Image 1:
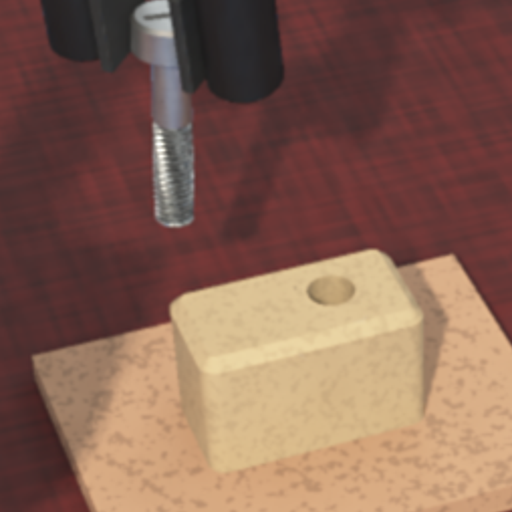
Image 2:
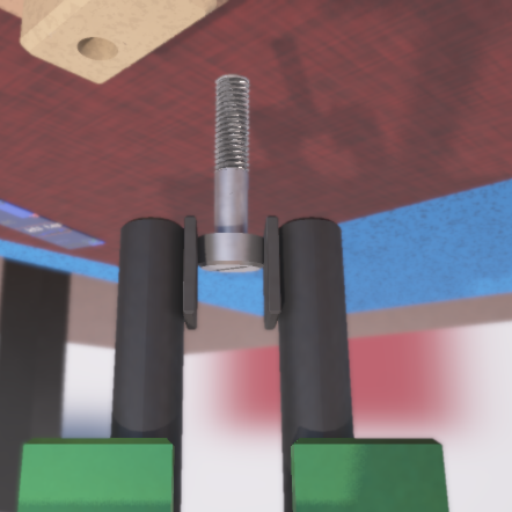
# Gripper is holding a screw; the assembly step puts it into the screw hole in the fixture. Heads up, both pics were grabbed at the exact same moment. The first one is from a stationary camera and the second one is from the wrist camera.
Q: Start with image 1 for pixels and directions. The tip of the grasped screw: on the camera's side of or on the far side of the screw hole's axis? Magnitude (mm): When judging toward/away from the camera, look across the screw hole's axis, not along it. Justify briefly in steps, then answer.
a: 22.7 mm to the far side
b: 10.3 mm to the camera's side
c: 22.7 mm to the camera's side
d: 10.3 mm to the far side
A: Image 1: tip at (174, 217), screw hole at (331, 290)
Image 2: tip at (232, 80), screw hole at (97, 49)
Let g be the gap along the axis, d the offset away from image 1's camera, and s the offset to the right in image 1
s ≈ -22.9 mm
In image 1 it looks 12.1 mm out along the axis: 0.79 g + 0.62 d + 0.02 s = 12.1
In image 2 it looks 23.7 mm across the axis (right is positive): 0.68 d - 0.73 s = 23.7
Solving: g = 7.8 mm, d = 10.3 mm
So: d
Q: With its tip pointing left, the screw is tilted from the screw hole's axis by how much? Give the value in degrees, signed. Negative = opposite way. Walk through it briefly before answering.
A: Tip at (174, 217)
30 mm back along its center line: (170, 37)
If it were straight, that would be at (156, 48)
The difference has a component of 14.7 px right
At about 6.96 px/mm, that's 14.7 / 6.96 = 2.1 mm
Its rear end leans asin(2.1 / 30) = 4° that way, so its tip points left
So: 4
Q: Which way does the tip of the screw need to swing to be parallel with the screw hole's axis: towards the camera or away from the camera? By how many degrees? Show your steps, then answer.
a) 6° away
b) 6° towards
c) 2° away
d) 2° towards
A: If it were straight, the screw would be seen about 54° from end-on
It's seen about 60° from end-on
Its rear end leans 60 - 54 = 6° away from the camera, so its tip points towards the camera
So: a
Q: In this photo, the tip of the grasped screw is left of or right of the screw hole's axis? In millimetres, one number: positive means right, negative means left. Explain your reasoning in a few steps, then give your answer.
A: Tip at (174, 217), screw hole at (331, 290)
Gap along the axis ≈ 8.1 mm
Pushed straight in, it lands at (179, 260)
Its miss has a component of 148.9 px left
Scale that way ≈ 6.51 px/mm
Offset = 148.9 / 6.51 = 22.9 mm
So: -22.9
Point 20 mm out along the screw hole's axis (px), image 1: (325, 182)
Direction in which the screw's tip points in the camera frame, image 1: [-0.06, 0.77, 0.64]
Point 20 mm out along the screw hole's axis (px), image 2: (92, 149)
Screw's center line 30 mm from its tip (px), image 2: (230, 248)
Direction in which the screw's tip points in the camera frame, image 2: [0.01, -0.99, 0.11]
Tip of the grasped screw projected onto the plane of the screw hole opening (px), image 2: (232, 40)
